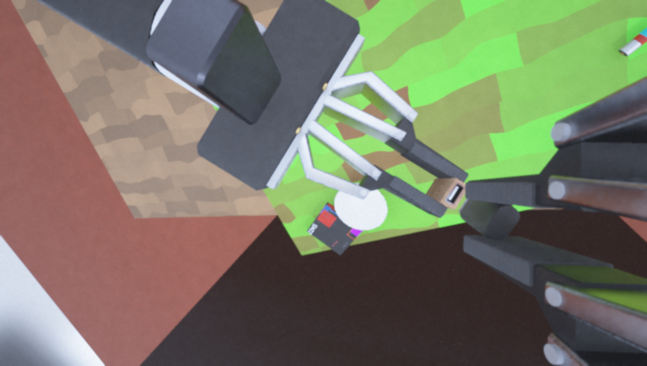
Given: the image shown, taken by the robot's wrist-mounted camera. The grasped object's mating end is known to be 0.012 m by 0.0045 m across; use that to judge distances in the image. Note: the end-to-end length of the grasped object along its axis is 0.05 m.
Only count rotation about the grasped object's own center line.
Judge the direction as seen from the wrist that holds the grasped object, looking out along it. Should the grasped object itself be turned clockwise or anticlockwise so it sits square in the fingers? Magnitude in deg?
29.6° anticlockwise
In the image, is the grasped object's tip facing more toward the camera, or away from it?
away
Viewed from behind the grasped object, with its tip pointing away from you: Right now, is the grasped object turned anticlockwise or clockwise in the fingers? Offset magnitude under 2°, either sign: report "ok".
clockwise
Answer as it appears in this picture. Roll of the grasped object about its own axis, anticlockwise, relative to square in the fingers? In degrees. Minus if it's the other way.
-29.6
